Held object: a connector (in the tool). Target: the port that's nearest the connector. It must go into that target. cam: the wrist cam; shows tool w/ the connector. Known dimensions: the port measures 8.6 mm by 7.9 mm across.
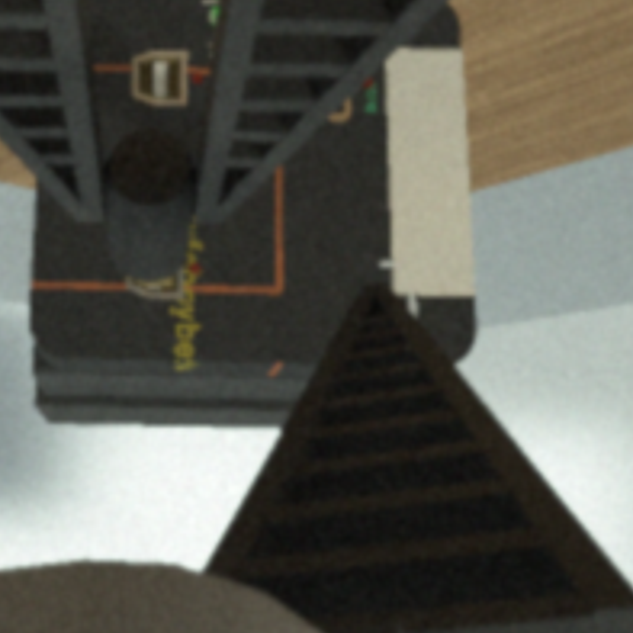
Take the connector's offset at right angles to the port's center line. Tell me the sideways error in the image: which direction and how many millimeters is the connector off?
Left, 1.1 mm

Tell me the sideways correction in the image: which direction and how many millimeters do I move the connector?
Right, 1.1 mm

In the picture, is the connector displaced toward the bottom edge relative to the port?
Yes
